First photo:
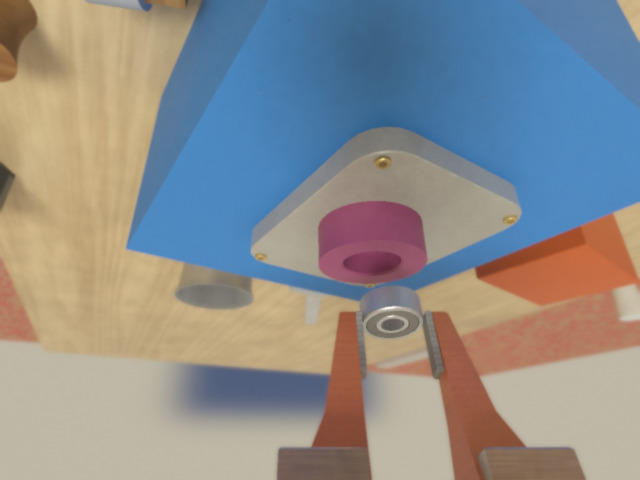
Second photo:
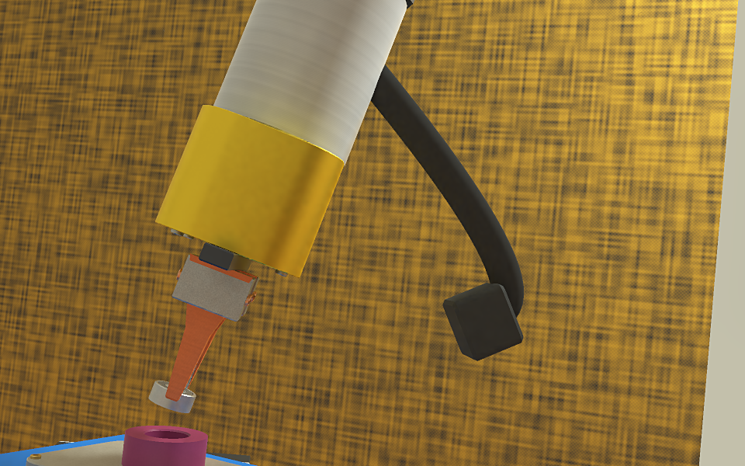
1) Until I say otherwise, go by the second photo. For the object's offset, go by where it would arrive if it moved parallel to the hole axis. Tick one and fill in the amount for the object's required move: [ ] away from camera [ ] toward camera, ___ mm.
Away from camera, 4 mm
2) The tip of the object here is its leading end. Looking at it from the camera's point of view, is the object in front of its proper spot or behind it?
front
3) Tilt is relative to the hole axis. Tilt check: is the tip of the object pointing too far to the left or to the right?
left
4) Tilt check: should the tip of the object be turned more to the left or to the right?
right
